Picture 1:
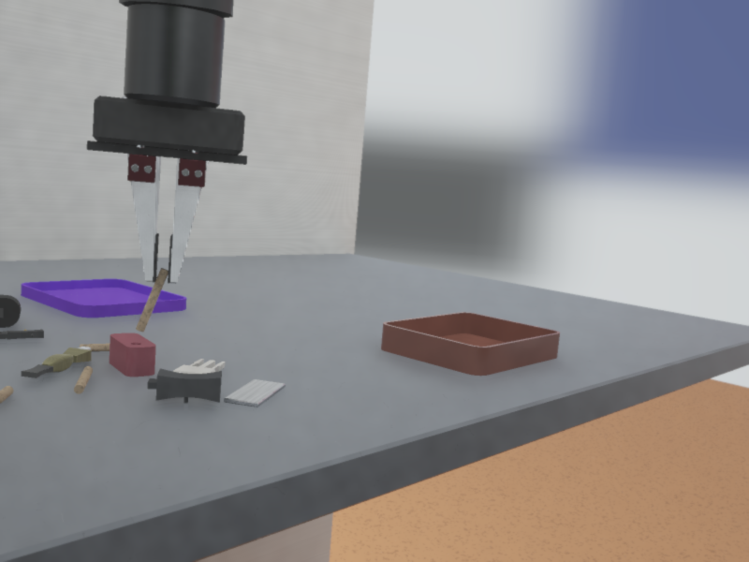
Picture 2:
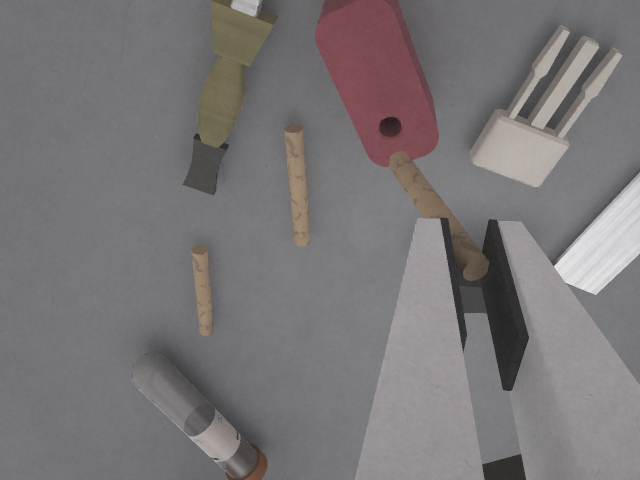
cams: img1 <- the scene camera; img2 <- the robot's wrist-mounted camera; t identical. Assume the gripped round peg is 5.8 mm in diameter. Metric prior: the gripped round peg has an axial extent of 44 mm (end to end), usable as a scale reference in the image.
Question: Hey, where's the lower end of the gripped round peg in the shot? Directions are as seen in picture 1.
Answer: [139, 330]
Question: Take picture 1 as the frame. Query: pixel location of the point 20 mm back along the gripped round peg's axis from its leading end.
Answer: [151, 303]
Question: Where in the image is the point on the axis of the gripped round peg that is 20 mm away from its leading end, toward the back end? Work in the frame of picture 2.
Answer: [428, 202]
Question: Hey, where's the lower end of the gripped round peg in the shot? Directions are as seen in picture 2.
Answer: [398, 161]
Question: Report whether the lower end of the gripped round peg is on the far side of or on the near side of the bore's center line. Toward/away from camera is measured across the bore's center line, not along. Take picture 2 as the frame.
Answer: Far side
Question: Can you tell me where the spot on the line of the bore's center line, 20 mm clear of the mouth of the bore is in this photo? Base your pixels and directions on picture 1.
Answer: [137, 314]
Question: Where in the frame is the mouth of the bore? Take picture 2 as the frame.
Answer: [390, 128]
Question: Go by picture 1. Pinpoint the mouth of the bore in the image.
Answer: [136, 343]
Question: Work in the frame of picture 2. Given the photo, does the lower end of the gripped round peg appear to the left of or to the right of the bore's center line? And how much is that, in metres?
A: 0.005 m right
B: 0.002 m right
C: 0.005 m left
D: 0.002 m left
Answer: B
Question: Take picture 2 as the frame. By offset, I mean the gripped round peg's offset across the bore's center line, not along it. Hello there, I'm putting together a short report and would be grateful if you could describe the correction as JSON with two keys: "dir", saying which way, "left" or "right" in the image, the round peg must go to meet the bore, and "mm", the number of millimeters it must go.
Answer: {"dir": "left", "mm": 2}
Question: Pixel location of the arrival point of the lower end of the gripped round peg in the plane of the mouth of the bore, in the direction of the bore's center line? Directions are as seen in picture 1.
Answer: [139, 345]
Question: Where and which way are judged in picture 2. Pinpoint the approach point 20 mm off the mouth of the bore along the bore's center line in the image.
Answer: [390, 166]
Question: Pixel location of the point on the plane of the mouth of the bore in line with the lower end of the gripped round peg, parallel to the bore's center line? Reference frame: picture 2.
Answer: [397, 142]
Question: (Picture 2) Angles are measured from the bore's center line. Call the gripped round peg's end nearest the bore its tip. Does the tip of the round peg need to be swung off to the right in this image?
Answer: Yes.
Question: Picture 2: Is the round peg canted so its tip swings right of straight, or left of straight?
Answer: Left
